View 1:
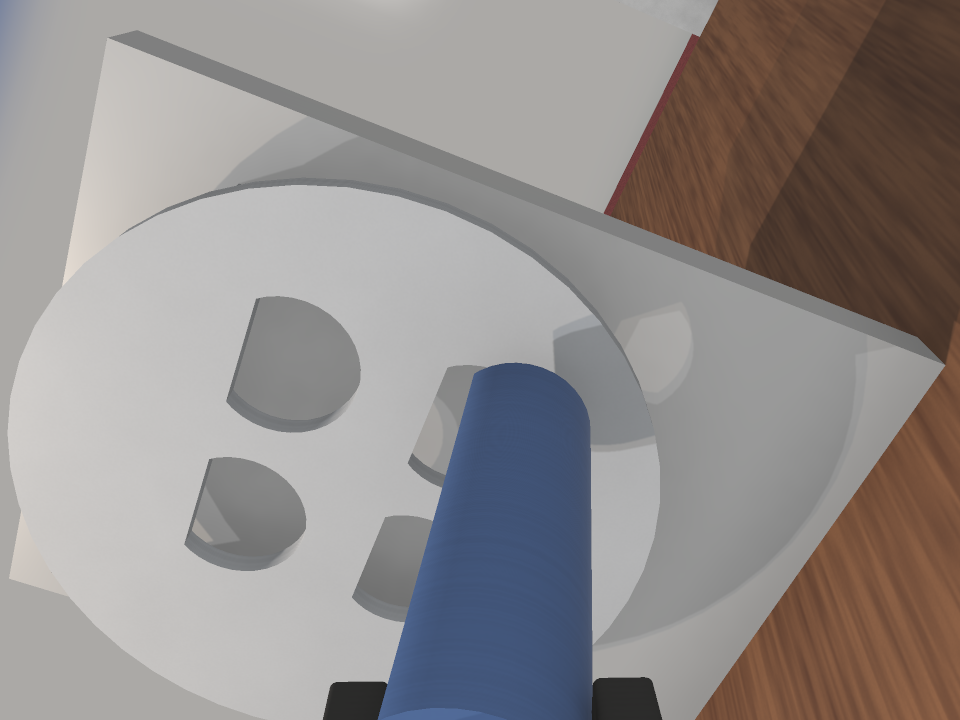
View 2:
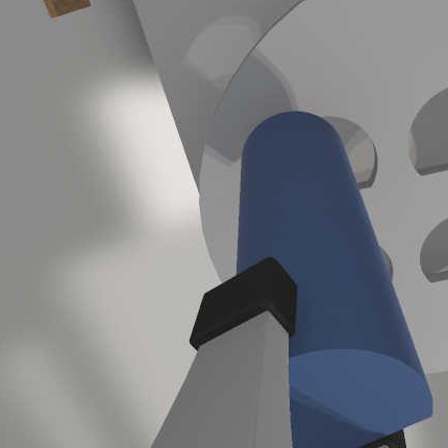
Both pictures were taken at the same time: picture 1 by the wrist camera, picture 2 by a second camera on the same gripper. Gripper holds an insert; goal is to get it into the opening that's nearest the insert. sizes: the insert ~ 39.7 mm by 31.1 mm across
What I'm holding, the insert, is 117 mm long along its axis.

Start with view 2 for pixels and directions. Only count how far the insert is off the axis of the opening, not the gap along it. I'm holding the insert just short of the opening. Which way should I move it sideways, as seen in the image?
Right.
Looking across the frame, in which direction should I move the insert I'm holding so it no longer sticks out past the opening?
To the right.
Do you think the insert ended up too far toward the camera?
Yes
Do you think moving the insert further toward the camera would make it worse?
Yes
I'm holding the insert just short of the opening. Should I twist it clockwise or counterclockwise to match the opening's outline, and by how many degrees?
Clockwise, 22 degrees.
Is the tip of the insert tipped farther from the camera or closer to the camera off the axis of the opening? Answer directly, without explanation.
closer
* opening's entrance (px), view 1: [468, 431]
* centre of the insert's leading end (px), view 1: [516, 429]
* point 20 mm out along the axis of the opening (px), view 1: [465, 469]
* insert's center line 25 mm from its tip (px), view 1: [509, 478]
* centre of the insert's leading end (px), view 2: [293, 161]
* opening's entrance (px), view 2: [325, 168]
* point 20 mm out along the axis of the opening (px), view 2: [331, 187]
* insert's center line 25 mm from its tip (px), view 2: [298, 193]
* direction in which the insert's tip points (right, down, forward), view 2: [-0.04, -0.58, 0.81]
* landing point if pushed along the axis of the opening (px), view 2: [292, 151]
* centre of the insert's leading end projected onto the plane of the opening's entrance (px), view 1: [516, 409]
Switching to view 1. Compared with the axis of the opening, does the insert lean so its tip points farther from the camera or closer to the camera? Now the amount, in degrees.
2° farther
